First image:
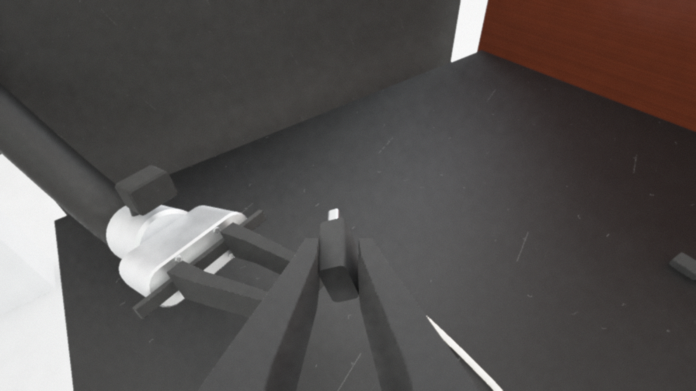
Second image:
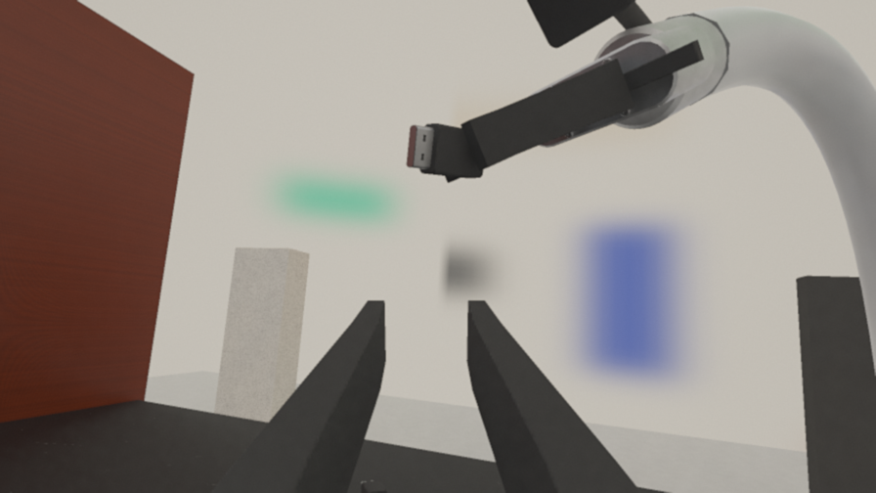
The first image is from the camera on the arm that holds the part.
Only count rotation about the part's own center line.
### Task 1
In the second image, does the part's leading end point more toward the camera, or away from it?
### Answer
toward
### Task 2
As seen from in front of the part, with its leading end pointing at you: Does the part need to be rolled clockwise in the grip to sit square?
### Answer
no
